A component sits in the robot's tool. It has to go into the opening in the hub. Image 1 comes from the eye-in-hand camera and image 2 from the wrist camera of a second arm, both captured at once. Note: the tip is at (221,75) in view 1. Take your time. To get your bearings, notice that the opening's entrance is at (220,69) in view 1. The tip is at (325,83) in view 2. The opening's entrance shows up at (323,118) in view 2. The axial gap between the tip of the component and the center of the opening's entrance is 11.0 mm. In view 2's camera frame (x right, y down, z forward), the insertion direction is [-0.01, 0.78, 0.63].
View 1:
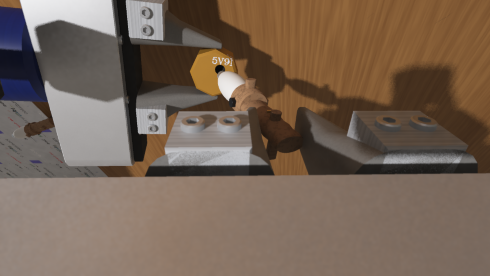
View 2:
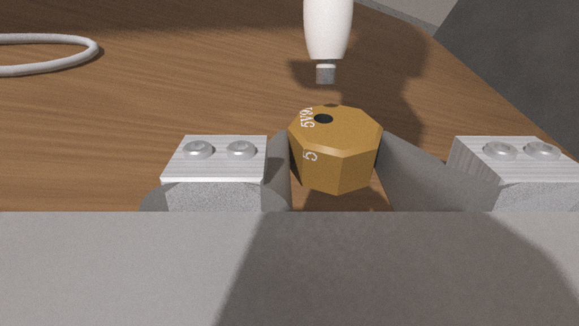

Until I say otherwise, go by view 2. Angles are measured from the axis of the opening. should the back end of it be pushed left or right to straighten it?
right
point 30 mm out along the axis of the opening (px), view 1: (217,87)
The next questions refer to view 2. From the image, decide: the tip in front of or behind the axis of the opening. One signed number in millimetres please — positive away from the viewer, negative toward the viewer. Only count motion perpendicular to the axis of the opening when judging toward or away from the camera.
1
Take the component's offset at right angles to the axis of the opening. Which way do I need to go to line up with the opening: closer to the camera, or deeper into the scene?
Closer to the camera.
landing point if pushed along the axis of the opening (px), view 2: (322,116)
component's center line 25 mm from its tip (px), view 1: (238,91)
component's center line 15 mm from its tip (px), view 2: (327,28)
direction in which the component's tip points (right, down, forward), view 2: [0.01, 0.95, 0.31]
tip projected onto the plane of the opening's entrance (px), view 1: (222,69)
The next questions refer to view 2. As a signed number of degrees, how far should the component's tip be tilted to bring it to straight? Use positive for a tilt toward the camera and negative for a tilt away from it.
-20°
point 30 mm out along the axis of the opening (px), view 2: (333,15)
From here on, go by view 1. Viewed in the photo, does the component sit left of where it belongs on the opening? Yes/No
No
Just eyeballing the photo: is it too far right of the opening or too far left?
It's too far right.
